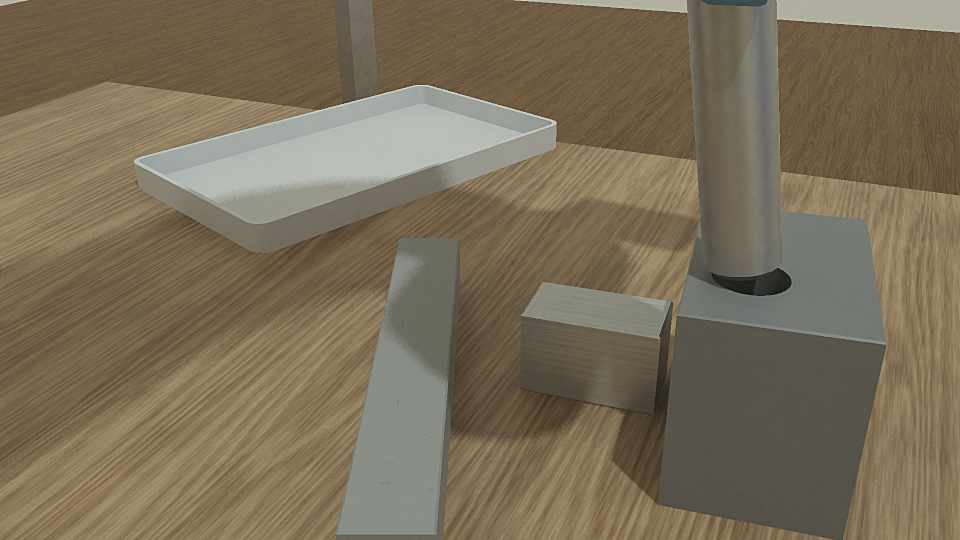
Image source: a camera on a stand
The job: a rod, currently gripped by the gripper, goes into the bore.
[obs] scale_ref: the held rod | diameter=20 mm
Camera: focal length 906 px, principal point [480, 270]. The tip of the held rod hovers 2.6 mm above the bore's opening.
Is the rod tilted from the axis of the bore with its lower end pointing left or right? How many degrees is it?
9 deg right

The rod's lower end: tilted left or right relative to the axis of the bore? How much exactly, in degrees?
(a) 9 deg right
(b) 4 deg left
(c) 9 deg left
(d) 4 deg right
a
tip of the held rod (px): [742, 267]
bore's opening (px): [751, 277]
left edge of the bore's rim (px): [711, 272]
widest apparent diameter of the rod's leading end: 63 px
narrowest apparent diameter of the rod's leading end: 26 px
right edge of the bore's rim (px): [791, 282]
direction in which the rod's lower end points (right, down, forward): [0.15, 0.90, 0.40]
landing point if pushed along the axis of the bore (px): [741, 276]
